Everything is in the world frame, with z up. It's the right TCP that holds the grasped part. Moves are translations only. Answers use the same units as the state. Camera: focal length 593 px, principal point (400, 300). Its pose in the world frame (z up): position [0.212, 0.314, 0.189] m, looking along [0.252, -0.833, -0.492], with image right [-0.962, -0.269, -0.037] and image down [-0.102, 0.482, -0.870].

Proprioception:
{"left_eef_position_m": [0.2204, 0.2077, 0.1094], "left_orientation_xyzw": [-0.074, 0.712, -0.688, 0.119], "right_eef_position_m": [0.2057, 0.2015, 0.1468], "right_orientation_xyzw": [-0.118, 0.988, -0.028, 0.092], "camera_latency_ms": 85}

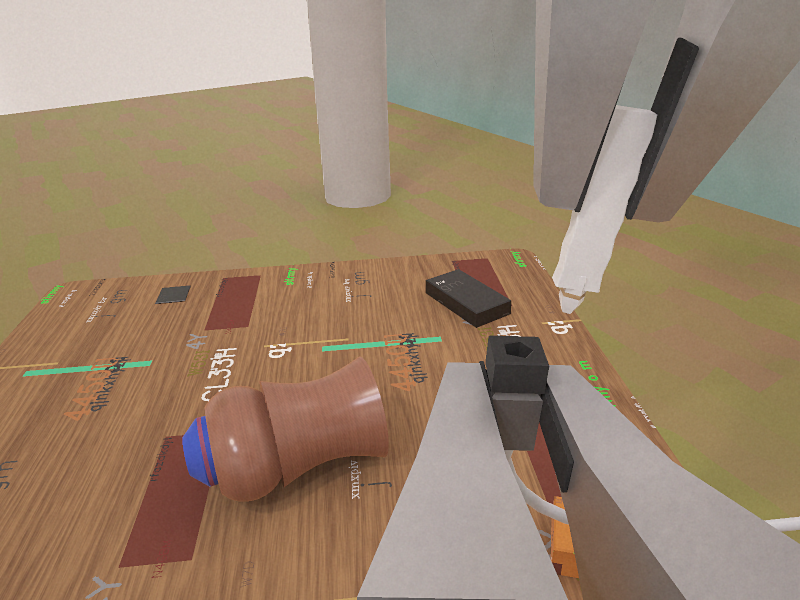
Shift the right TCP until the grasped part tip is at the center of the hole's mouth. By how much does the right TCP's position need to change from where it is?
[0.0087, 0.0101, -0.0040]

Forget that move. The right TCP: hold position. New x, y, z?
[0.2057, 0.2015, 0.1468]
